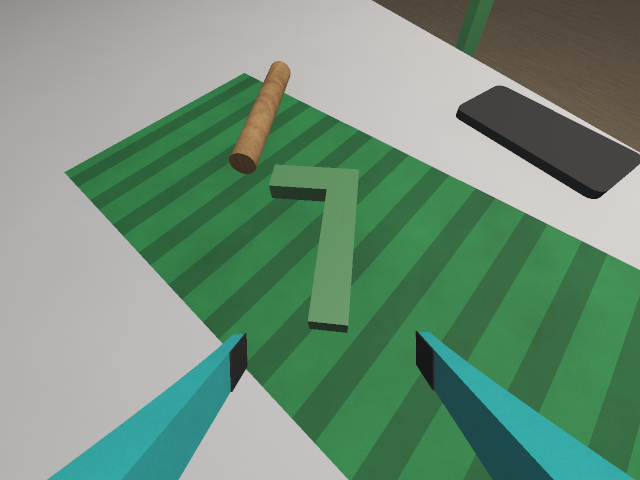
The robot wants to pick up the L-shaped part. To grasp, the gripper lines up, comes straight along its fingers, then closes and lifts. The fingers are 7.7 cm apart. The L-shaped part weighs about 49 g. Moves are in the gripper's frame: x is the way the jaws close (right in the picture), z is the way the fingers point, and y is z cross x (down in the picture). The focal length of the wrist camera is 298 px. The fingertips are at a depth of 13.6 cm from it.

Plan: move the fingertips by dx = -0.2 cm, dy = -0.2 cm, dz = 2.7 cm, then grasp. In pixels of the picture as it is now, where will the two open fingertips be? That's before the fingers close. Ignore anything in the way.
[256, 326] and [396, 325]

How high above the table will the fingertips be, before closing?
1.7 cm

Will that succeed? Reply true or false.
false
